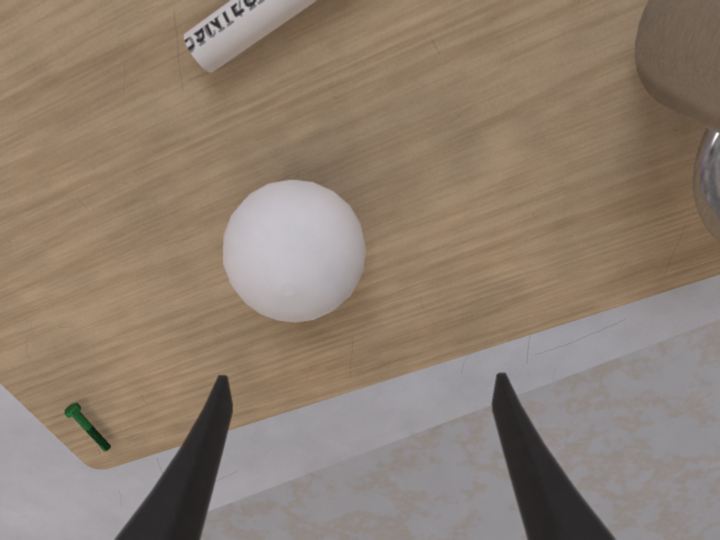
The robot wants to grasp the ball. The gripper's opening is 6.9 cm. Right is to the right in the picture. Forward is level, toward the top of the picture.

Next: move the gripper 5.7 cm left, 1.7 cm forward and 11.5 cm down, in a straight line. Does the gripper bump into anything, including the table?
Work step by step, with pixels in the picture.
Path of the gripper's tip: (362, 389) to (228, 171)
Height above the table: 11.9 cm to 0.4 cm
After 8.9 cm, a finger hits the ball at (348, 234).
Answer: Yes.

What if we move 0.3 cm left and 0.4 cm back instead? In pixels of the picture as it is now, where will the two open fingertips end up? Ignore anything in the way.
(221, 402) and (480, 400)

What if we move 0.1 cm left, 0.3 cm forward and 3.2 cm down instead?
(248, 311) and (469, 309)

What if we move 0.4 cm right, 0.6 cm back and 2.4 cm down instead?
(263, 349) and (487, 347)
